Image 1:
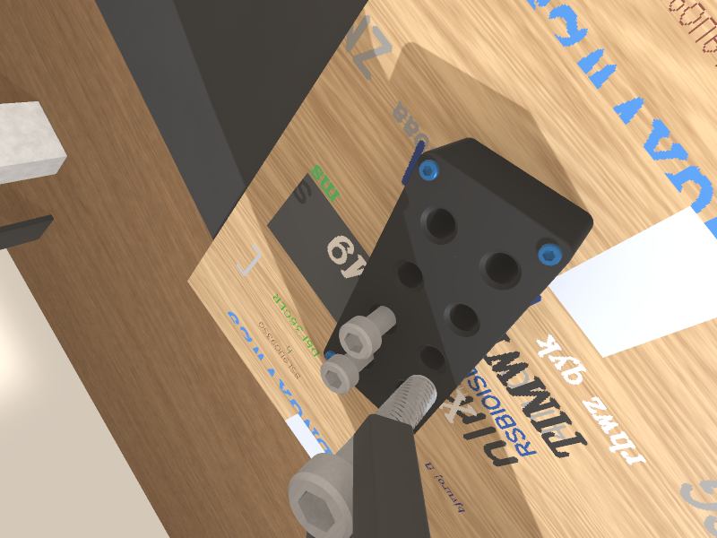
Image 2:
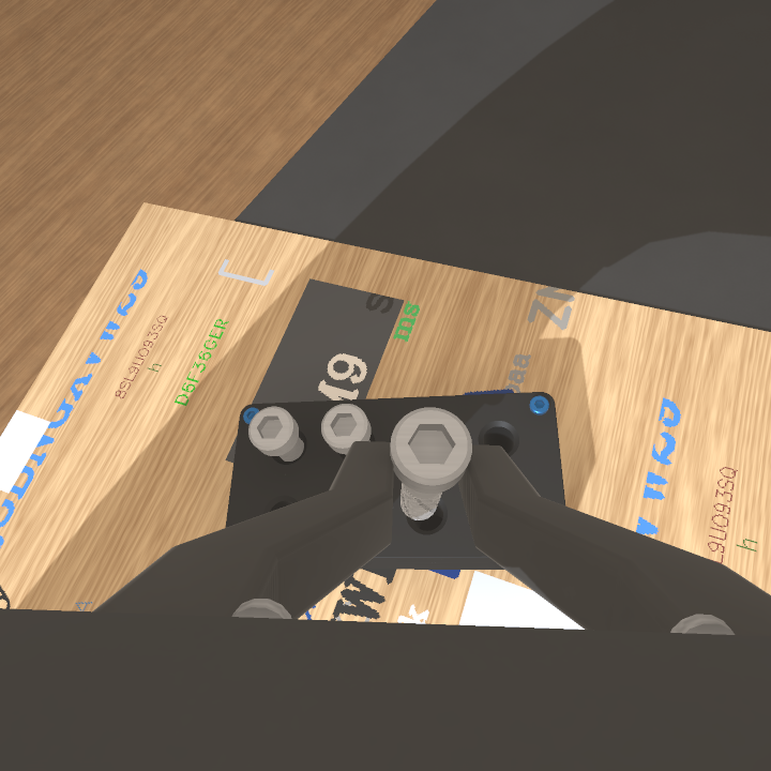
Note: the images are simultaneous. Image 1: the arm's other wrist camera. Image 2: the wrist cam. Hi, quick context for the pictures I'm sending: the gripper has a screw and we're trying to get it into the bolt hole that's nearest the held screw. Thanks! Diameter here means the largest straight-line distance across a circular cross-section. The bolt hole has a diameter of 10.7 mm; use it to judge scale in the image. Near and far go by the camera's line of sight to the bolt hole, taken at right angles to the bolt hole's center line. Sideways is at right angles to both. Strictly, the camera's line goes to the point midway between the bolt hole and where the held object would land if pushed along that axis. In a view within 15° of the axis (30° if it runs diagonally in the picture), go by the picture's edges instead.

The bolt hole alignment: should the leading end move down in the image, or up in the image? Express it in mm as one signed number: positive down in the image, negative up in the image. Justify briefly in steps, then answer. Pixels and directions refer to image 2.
Leading end at (418, 502), bolt hole at (426, 513)
Gap along the axis ≈ 39.9 mm
Pushed straight in, it lands at (431, 529)
Its miss has a component of 16.0 px down in the image
Scale that way ≈ 3.07 px/mm
Offset = 16.0 / 3.07 = 5.2 mm
=> -5.2
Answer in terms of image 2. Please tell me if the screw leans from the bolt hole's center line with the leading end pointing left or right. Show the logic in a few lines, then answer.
Leading end at (418, 502)
30 mm back along its center line: (425, 472)
If it were straight, that would be at (404, 472)
The difference has a component of 20.6 px right
At about 4.55 px/mm, that's 20.6 / 4.55 = 4.5 mm
Its rear end leans asin(4.5 / 30) = 9° that way, so its leading end points left
=> Left
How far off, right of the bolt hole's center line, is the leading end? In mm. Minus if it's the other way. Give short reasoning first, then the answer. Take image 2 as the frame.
Leading end at (418, 502), bolt hole at (426, 513)
Gap along the axis ≈ 39.9 mm
Pushed straight in, it lands at (431, 529)
Its miss has a component of 4.2 px right
Scale that way ≈ 3.04 px/mm
Offset = 4.2 / 3.04 = 1.4 mm
=> +1.4
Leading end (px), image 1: (421, 389)
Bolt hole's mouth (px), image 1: (461, 319)
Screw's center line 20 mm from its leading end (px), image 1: (388, 427)
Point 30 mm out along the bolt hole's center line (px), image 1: (421, 362)
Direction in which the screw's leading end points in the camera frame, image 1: [0.52, -0.26, 0.81]
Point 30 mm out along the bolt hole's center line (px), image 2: (417, 492)
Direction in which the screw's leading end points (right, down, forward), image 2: [0.00, 0.40, 0.91]
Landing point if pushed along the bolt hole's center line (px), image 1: (475, 326)
